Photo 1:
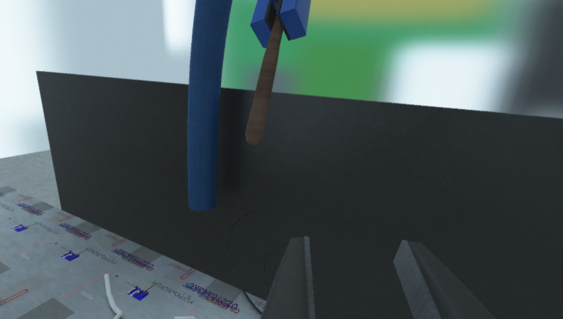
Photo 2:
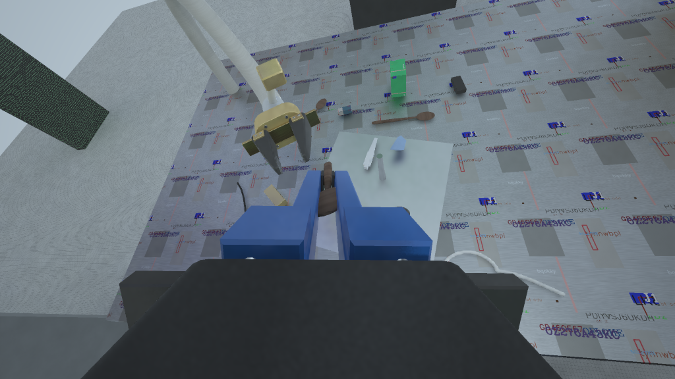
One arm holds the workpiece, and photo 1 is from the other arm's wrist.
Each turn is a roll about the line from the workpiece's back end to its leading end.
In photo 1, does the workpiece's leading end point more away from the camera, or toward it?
Toward

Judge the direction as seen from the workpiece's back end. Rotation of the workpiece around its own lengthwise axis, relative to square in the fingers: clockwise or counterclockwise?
Counterclockwise

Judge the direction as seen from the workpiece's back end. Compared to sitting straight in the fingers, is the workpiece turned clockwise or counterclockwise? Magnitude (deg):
Counterclockwise, 22 degrees

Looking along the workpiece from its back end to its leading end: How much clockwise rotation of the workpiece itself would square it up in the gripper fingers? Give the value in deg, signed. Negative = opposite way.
22

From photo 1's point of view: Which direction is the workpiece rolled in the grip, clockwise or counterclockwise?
Clockwise
